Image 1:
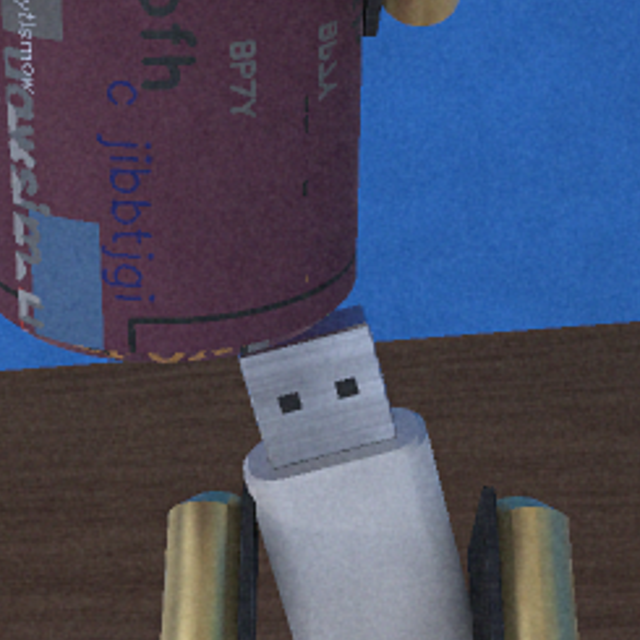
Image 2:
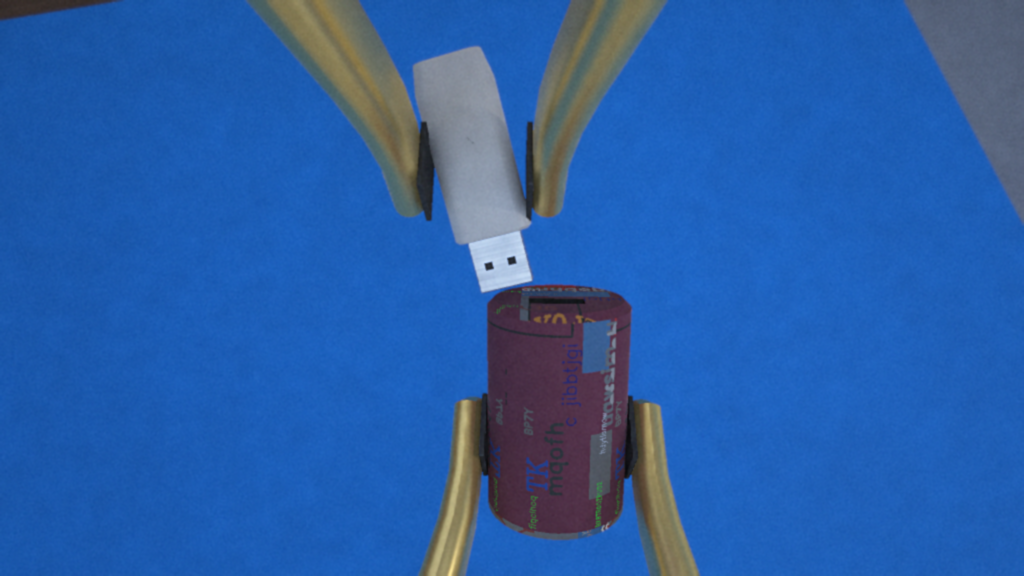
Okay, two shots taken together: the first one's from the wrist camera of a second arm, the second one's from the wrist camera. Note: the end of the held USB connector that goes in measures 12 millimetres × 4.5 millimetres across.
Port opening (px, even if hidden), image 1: [174, 304]
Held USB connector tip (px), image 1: [301, 329]
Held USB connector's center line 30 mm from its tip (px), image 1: [376, 601]
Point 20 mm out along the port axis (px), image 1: [178, 500]
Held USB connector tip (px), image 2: [507, 285]
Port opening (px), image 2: [556, 301]
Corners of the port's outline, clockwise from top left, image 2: [529, 298], [584, 299], [585, 304], [528, 303]
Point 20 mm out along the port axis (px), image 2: [558, 212]
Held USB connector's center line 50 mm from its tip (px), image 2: [448, 62]
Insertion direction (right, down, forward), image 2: [0.00, 0.98, 0.21]
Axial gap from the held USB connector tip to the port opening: 3.2 mm
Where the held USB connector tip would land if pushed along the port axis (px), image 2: [507, 299]
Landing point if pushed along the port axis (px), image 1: [301, 296]

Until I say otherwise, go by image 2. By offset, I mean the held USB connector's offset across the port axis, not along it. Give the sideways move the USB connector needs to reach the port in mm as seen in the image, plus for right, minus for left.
+11.2 mm

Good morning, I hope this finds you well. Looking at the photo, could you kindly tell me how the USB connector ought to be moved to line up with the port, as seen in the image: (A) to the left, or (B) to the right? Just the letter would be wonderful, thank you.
B

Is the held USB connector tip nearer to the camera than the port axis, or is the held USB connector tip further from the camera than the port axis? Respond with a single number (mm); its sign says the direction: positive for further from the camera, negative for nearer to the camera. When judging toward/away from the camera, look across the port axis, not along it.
1.6

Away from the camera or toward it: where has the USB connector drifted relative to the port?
Away from it

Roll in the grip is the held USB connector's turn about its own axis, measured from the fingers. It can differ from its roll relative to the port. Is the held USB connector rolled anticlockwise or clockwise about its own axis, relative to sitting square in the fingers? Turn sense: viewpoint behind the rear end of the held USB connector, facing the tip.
Clockwise

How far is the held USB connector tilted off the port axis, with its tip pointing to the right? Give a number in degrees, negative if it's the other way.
15

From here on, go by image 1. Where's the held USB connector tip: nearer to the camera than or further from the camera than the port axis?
Further

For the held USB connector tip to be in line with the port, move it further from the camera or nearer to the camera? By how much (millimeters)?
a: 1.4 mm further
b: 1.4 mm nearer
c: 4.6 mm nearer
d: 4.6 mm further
b

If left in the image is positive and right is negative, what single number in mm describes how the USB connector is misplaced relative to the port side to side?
-11.2 mm

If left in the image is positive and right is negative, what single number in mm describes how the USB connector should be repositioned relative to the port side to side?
+11.2 mm
